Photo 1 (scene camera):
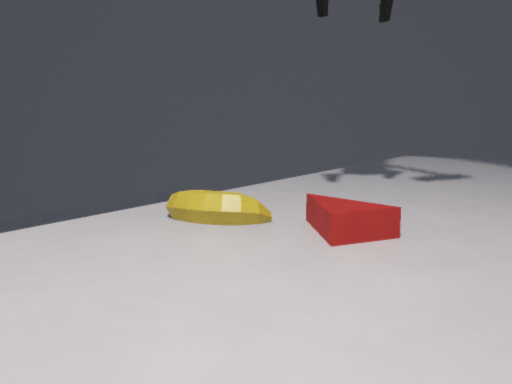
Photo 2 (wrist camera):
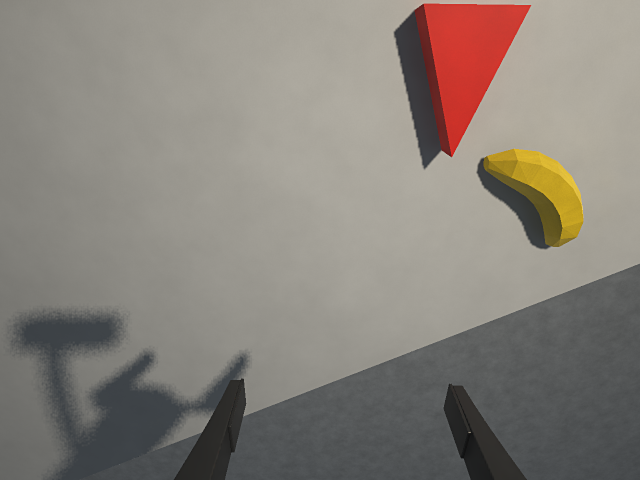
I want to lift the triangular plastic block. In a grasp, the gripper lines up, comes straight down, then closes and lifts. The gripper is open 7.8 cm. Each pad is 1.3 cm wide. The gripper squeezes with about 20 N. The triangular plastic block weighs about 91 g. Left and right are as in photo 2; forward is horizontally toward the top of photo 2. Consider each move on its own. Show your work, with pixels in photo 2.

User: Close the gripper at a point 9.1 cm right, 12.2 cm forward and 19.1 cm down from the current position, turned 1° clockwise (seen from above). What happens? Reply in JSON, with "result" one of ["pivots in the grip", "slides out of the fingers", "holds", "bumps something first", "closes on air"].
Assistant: Open fingertips: [409, 57] and [517, 60]
Their height above the table: 2.1 cm
Way in: clear.
The fingers overlap it by 0.7 cm from their tips.
Width at the pads: 5.2 cm
Once gripped, the pads press on it about 20° from head-on.
Weight: about 91 g
Center of mass: [461, 61], 0.1 cm horizontally from the middle of where it's gripped
The pads can hold that.
Answer: {"result": "holds"}

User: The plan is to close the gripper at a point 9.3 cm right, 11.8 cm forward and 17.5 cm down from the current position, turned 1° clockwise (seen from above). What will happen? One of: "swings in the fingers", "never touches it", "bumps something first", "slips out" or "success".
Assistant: Open fingertips: [417, 62] and [531, 65]
Their height above the table: 3.6 cm
Way in: clear.
Between the pads: nothing. They close 0.8 cm short of it.
Answer: never touches it

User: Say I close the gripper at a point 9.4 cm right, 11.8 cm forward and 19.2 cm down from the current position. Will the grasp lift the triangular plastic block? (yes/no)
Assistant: Open fingertips: [412, 64] and [520, 66]
Their height above the table: 2.0 cm
Way in: clear.
The fingers overlap it by 0.8 cm from their tips.
Width at the pads: 5.0 cm
Once gripped, the pads press on it about 20° from head-on.
Weight: about 91 g
Center of mass: [461, 61], 0.2 cm horizontally from the middle of where it's gripped
The pads can hold that.
Answer: yes

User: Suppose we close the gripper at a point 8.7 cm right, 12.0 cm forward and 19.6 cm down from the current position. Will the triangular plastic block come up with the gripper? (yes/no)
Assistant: Open fingertips: [403, 60] and [509, 62]
Their height above the table: 1.6 cm
Way in: clear.
The fingers overlap it by 1.2 cm from their tips.
Width at the pads: 5.2 cm
Once gripped, the pads press on it about 20° from head-on.
Weight: about 91 g
Center of mass: [461, 61], 0.0 cm horizontally from the middle of where it's gripped
The pads can hold that.
Answer: yes

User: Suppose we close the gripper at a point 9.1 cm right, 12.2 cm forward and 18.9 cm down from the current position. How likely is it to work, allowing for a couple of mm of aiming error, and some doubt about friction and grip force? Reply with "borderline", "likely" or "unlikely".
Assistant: Open fingertips: [411, 57] and [520, 59]
Their height above the table: 2.3 cm
Way in: clear.
The fingers overlap it by 0.5 cm from their tips.
Width at the pads: 5.2 cm
Once gripped, the pads press on it about 20° from head-on.
Weight: about 91 g
Center of mass: [461, 61], 0.2 cm horizontally from the middle of where it's gripped
The pads can hold that.
Answer: likely

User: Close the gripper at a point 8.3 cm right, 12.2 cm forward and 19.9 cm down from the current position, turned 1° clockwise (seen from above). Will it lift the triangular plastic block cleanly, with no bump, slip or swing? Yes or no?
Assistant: Open fingertips: [396, 56] and [502, 59]
Their height above the table: 1.3 cm
Way in: clear.
The fingers overlap it by 1.5 cm from their tips.
Width at the pads: 5.3 cm
Once gripped, the pads press on it about 20° from head-on.
Weight: about 91 g
Center of mass: [461, 61], 0.2 cm horizontally from the middle of where it's gripped
The pads can hold that.
Answer: Yes

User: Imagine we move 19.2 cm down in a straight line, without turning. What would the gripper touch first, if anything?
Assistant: Path of the gripper's tip: [345, 393] to [334, 215]
Height above the table: 21.1 cm to 2.0 cm
Nothing is in the way.
Answer: Nothing

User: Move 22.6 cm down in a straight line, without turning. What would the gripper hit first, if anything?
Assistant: Path of the gripper's tip: [345, 393] to [334, 202]
Height above the table: 21.1 cm to -1.4 cm
After 21.2 cm, a finger hits the table at [291, 199].
Answer: The table
